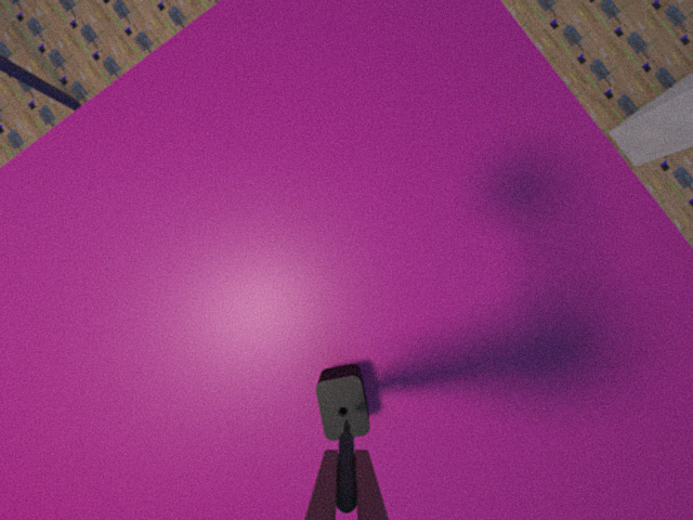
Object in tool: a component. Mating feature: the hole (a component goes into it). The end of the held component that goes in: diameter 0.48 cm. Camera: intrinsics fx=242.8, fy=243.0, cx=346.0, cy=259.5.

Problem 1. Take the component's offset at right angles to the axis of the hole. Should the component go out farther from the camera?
Yes

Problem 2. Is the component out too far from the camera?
No

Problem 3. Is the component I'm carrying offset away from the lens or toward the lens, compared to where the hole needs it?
It's offset toward the lens.

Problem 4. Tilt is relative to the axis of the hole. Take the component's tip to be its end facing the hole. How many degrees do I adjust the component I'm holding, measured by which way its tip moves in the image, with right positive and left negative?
2°

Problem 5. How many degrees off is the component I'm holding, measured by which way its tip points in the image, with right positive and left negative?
-2°

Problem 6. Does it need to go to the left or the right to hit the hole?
left
